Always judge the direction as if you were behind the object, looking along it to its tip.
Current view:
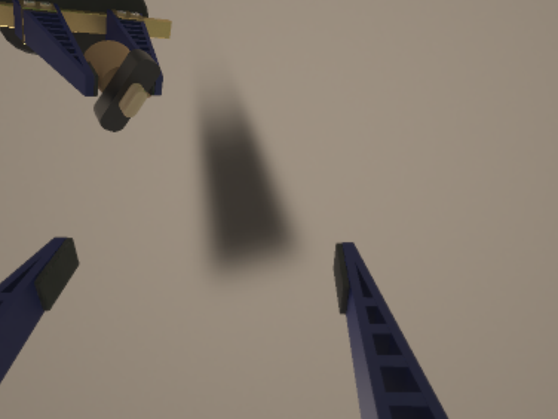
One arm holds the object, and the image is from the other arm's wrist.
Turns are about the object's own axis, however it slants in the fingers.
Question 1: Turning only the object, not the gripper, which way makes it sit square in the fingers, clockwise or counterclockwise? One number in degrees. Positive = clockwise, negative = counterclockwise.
28
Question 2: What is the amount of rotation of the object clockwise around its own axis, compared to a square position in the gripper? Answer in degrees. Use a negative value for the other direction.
-28
